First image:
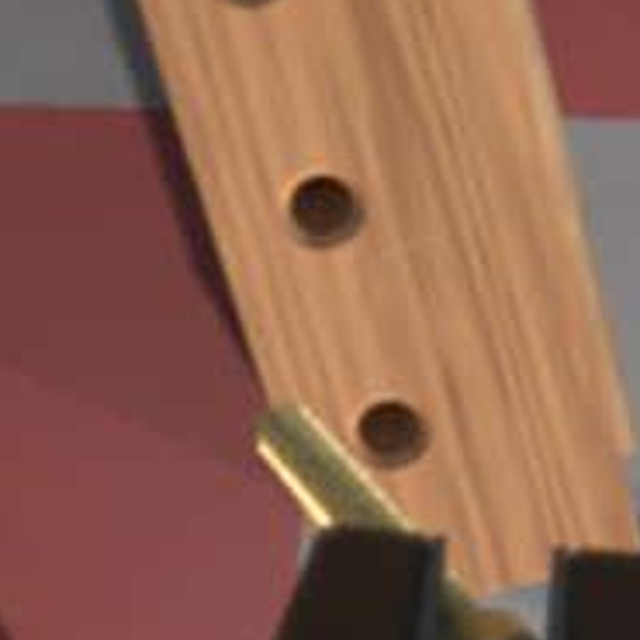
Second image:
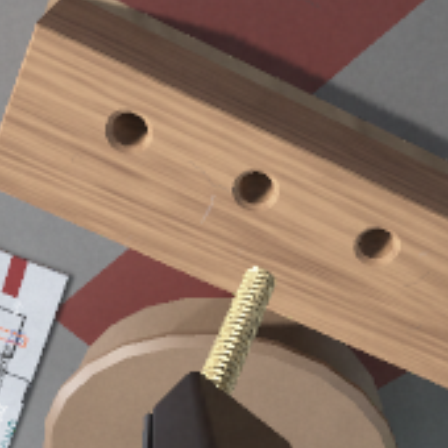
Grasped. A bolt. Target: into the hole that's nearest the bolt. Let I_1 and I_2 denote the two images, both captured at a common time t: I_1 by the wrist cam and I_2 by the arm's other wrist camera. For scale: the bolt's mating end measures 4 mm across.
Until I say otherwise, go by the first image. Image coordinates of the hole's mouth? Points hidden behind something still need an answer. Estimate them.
[321, 209]
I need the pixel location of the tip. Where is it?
[281, 426]
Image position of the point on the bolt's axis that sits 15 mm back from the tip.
[378, 539]
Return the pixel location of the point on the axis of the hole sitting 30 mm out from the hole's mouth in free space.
[334, 382]
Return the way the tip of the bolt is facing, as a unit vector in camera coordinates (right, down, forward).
[-0.43, -0.37, 0.83]
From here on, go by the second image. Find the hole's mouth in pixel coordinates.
[255, 190]
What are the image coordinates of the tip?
[261, 277]
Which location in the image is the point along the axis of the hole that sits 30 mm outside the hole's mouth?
[250, 290]
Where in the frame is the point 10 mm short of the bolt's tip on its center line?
[234, 339]
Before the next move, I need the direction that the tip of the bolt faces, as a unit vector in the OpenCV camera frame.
[0.35, -0.71, 0.62]
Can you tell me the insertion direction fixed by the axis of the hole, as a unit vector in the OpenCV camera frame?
[0.09, -0.52, 0.85]
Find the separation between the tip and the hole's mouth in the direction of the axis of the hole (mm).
33.2
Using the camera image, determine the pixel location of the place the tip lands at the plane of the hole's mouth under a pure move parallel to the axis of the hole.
[264, 167]
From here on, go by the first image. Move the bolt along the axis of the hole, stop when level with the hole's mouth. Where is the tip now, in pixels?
[276, 227]
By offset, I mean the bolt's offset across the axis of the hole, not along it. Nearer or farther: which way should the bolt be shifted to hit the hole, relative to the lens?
Nearer
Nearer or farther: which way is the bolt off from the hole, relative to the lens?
Farther
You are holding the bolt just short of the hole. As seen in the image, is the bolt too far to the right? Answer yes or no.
No
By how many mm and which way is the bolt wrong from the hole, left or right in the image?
3.8 mm left
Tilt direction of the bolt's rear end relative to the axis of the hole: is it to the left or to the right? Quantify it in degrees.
23° right
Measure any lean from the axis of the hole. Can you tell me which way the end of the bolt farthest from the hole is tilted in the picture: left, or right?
Right
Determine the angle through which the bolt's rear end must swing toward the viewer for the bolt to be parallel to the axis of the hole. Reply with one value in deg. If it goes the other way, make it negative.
2
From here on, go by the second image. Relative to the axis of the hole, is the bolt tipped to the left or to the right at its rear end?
Left
